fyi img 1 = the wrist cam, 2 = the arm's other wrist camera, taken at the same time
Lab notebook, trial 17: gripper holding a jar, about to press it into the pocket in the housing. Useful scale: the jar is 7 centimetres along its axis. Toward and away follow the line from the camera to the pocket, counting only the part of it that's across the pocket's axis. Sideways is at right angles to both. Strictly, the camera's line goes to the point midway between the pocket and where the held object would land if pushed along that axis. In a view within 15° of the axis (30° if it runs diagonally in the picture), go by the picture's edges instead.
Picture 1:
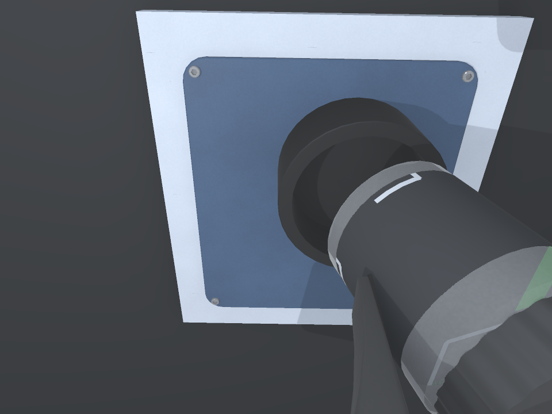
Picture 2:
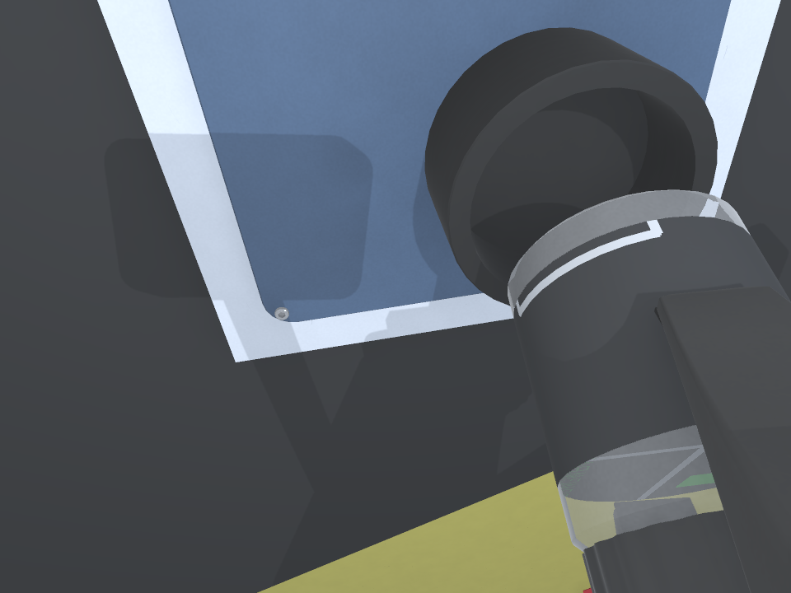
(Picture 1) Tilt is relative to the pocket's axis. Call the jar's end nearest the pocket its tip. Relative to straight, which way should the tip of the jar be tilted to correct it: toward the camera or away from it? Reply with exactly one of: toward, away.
away
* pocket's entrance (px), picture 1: (362, 204)
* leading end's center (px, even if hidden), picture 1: (391, 223)
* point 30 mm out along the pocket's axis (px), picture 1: (379, 249)
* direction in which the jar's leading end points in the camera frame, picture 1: [-0.31, -0.53, 0.79]
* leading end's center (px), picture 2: (616, 263)
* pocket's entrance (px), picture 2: (582, 204)
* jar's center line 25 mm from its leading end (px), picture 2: (655, 360)
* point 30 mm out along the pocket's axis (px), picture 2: (641, 274)
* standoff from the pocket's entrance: 17 mm
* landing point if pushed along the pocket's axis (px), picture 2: (586, 227)
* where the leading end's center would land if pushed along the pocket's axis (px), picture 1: (380, 200)
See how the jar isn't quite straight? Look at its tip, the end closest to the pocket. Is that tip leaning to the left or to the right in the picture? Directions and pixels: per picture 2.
Right
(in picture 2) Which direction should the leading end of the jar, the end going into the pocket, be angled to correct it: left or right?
left
